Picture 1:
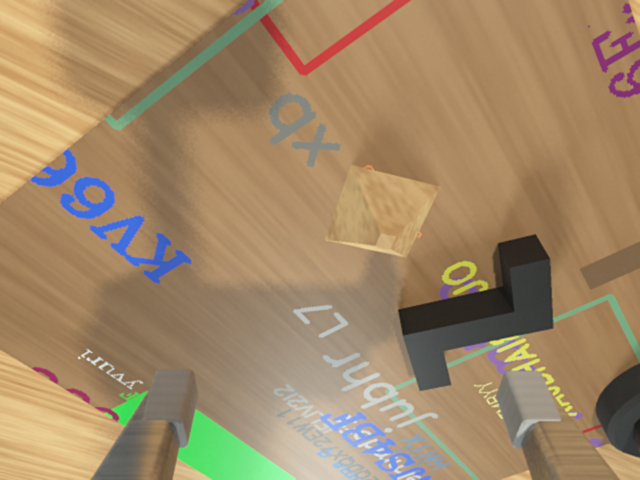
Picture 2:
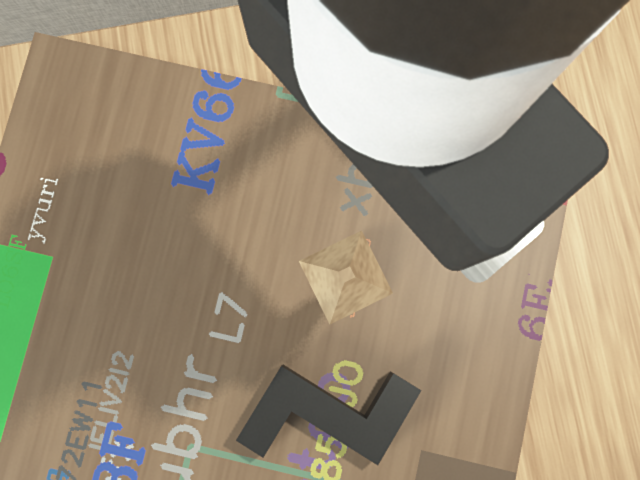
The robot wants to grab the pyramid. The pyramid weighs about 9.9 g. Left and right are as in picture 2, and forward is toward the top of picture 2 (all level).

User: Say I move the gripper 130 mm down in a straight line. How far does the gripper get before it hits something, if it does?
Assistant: About 124 mm
